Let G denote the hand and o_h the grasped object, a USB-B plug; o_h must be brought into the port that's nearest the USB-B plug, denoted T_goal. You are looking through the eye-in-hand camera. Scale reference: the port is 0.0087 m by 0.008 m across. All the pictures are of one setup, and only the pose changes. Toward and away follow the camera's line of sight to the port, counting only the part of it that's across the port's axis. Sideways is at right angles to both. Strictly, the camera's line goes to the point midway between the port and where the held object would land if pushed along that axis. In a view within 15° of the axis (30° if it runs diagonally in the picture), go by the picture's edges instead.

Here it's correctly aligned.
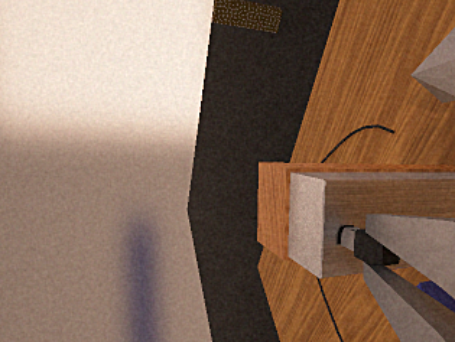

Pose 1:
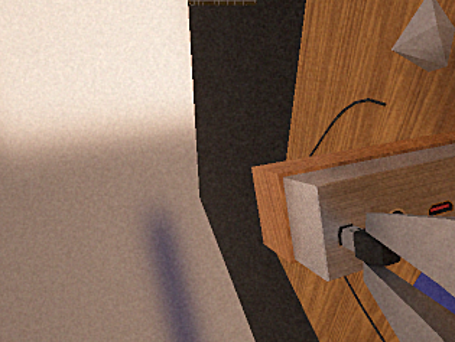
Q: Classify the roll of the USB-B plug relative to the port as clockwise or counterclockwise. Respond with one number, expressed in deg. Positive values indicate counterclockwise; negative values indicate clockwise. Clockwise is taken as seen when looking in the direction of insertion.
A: 0.0
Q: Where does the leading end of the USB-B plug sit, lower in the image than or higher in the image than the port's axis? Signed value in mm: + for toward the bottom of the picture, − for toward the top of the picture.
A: 0
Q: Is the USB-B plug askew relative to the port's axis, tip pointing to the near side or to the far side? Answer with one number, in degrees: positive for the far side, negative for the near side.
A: 0.0
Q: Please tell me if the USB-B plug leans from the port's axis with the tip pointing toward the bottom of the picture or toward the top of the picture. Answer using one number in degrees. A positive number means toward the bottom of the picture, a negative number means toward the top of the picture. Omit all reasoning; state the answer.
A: 0.0
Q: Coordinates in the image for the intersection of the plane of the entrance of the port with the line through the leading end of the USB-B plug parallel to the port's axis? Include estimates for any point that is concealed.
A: (347, 234)
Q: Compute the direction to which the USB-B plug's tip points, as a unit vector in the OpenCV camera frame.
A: [-0.47, -0.13, 0.87]
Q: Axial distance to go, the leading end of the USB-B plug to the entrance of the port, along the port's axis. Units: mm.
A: 2 mm

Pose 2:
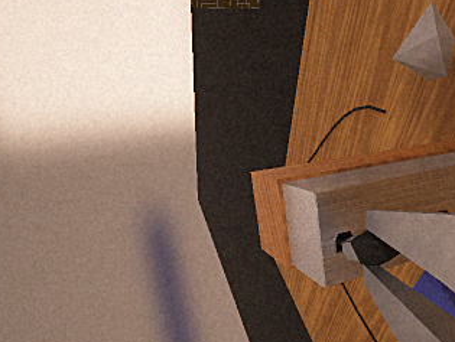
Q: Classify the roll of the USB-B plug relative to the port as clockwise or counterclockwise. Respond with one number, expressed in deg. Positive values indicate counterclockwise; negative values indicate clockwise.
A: 15.7
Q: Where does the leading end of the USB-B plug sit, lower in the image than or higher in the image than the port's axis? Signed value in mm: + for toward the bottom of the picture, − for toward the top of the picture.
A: 1
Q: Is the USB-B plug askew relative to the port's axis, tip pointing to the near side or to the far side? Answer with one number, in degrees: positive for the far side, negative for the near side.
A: 7.9
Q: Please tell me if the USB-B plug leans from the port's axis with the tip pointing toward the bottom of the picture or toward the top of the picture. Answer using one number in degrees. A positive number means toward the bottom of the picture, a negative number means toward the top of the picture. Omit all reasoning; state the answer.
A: 12.2
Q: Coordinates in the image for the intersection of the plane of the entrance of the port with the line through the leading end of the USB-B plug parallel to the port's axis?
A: (346, 245)
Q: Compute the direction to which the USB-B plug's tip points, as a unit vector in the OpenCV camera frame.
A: [-0.44, 0.12, 0.89]
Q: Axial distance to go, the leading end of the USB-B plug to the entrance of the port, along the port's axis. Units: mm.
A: 3 mm

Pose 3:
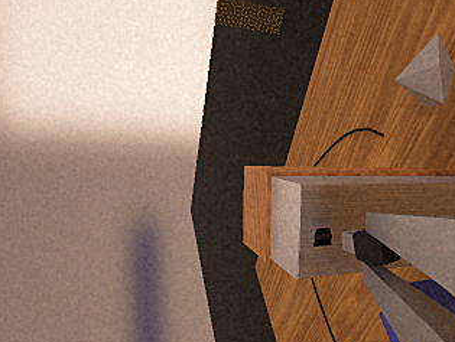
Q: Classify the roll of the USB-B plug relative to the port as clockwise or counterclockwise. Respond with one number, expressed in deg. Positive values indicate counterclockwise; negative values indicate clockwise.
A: 11.6
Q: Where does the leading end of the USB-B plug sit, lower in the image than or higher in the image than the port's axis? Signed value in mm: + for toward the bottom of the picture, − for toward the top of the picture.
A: -4
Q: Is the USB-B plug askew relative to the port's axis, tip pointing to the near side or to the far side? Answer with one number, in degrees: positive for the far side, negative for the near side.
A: 1.9
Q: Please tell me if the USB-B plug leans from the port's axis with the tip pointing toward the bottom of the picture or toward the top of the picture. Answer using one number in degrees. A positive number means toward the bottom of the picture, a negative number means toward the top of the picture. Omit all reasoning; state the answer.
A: 3.8
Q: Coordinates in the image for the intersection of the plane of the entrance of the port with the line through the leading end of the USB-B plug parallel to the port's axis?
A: (336, 232)
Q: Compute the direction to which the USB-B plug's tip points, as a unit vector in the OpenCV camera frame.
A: [-0.46, -0.06, 0.89]
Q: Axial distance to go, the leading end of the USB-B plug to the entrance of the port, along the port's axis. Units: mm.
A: 12 mm

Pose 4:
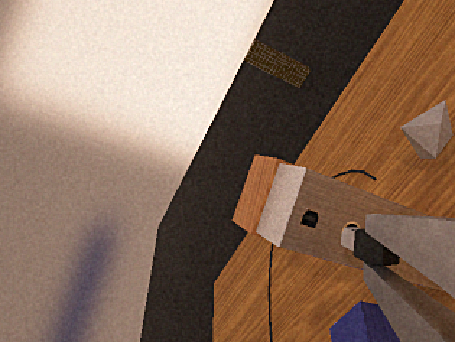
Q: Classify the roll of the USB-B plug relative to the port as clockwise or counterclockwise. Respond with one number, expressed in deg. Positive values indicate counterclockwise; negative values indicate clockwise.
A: 17.6
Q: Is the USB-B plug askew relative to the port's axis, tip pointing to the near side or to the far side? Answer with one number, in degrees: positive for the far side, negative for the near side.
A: 0.0
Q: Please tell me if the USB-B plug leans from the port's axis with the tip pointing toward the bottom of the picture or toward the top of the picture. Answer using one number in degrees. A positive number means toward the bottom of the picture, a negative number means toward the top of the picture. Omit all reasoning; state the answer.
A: 0.0
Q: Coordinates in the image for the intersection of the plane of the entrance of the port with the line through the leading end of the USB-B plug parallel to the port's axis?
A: (308, 217)
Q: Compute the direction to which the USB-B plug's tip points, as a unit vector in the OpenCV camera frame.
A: [-0.47, -0.13, 0.87]
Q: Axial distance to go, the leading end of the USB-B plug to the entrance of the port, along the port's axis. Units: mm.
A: 42 mm

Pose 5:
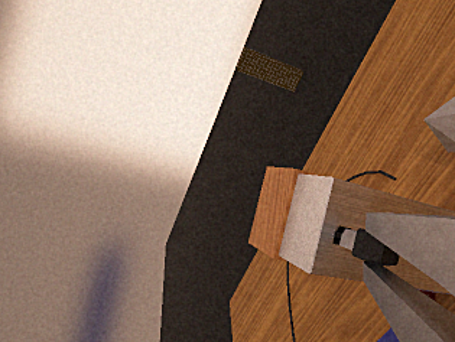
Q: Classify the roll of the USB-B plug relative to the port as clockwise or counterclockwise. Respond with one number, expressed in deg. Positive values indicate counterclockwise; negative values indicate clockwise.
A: 0.0
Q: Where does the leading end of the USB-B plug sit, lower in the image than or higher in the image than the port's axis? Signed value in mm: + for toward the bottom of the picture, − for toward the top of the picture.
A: 0
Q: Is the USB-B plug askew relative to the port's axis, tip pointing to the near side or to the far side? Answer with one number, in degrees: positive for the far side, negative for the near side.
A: 0.0
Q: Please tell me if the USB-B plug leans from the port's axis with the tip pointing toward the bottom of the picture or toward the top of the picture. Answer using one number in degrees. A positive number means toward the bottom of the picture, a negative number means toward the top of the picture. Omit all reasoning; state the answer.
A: 0.0
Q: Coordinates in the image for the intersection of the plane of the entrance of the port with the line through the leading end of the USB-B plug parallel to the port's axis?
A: (343, 236)
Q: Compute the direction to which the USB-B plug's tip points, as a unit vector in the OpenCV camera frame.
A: [-0.47, -0.09, 0.88]
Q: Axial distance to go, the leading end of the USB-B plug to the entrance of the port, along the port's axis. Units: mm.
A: 5 mm
